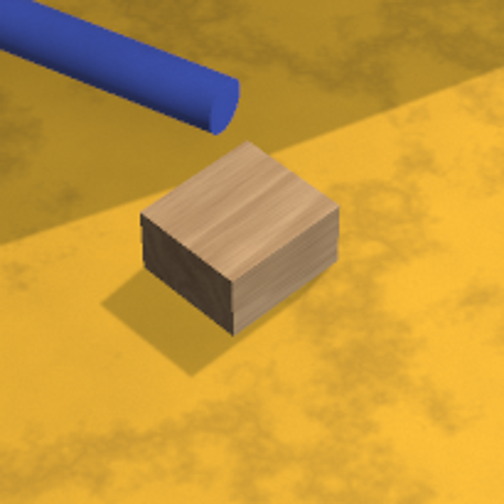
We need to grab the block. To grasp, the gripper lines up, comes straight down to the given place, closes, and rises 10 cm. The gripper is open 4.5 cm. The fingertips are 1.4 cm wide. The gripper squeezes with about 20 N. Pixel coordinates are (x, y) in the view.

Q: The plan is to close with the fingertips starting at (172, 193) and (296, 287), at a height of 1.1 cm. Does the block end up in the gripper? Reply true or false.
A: true
